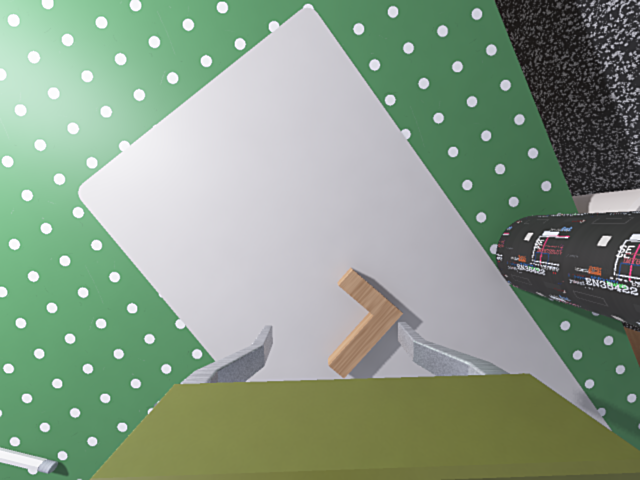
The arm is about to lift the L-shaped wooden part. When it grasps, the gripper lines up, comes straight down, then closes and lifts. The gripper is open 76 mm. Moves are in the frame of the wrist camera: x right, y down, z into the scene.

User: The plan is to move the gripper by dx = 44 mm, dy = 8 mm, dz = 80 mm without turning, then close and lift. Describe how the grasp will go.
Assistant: It's held firmly, and lifts cleanly.

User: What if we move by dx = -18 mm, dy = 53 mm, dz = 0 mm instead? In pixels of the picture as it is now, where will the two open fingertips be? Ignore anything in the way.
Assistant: (243, 423) and (368, 419)

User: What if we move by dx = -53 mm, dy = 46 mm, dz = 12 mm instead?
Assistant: (195, 396) and (310, 393)

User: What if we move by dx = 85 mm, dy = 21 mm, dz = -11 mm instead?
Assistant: (422, 380) and (556, 376)

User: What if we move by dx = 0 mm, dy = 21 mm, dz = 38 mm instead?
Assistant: (283, 340) and (380, 337)

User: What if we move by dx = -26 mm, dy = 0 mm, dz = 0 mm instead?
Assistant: (229, 334) and (355, 331)

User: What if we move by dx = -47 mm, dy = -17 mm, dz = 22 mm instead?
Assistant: (211, 297) and (319, 294)

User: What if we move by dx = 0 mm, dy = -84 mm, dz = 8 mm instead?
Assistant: (275, 198) and (393, 195)
